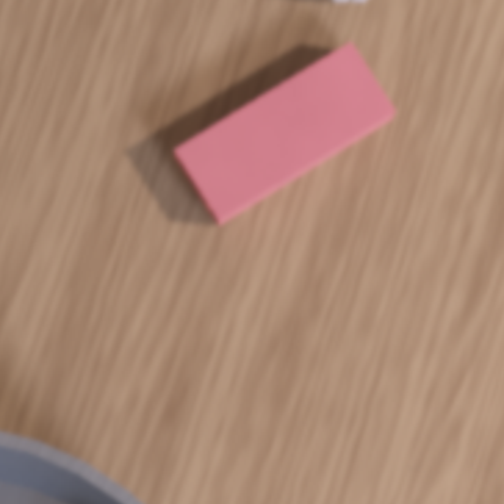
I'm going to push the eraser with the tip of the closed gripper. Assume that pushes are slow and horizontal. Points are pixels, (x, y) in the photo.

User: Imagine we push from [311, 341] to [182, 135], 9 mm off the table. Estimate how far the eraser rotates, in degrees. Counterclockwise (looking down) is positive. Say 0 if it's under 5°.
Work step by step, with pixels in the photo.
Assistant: In the photo, it goes mostly up.
The center of mass is at [284, 134].
The push's line passes left of the center of mass.
Pushing up, left of the center of mass, turns it clockwise.
Answer: -50
